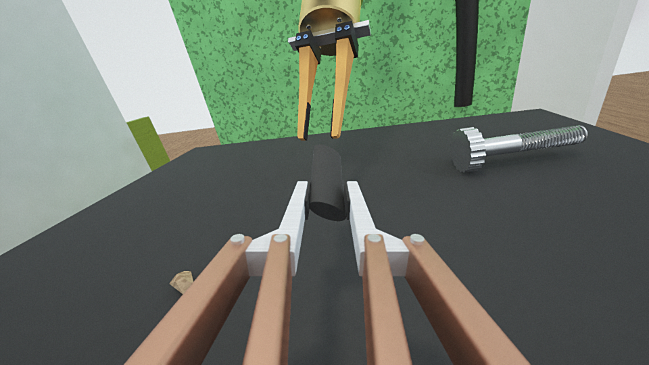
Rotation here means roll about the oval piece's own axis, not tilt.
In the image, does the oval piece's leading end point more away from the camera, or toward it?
away

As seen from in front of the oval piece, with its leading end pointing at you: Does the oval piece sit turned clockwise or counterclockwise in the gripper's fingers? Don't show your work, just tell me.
counterclockwise

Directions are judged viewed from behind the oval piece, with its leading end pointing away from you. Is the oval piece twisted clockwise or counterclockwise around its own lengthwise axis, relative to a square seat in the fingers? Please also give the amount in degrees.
clockwise, 30°
